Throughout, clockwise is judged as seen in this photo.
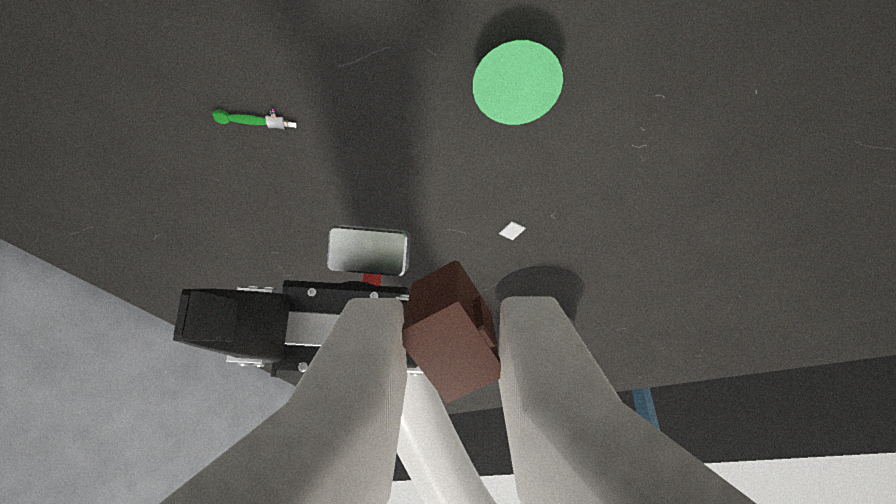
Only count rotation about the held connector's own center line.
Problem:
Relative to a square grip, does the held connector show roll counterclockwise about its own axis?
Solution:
yes
